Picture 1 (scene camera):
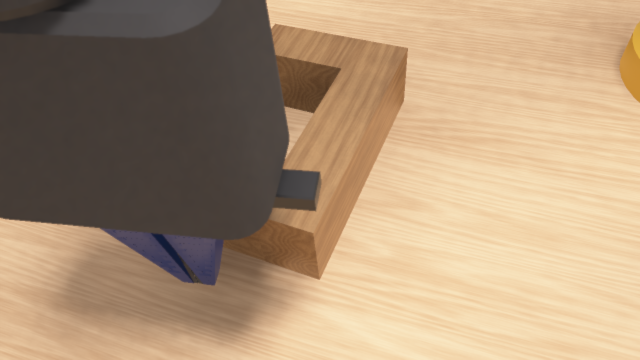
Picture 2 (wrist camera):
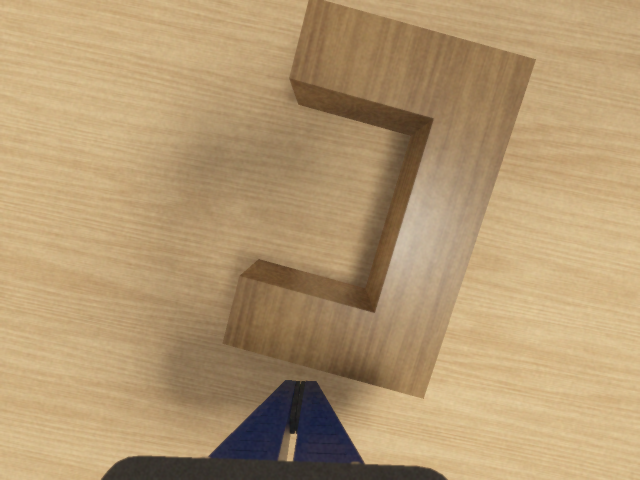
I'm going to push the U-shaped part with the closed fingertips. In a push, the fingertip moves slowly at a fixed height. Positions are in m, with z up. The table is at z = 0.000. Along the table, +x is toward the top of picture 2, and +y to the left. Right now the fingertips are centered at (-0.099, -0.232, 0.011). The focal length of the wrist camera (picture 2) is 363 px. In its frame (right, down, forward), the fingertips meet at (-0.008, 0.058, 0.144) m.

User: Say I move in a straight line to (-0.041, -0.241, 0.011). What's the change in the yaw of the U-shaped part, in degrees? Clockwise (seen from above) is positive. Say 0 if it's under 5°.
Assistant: 6

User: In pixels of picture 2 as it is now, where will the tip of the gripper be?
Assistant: (324, 241)

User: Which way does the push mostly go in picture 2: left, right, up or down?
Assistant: up

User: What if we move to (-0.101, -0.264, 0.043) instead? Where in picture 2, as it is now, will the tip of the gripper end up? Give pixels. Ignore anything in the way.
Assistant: (397, 448)

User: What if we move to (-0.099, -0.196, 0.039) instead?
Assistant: (182, 432)
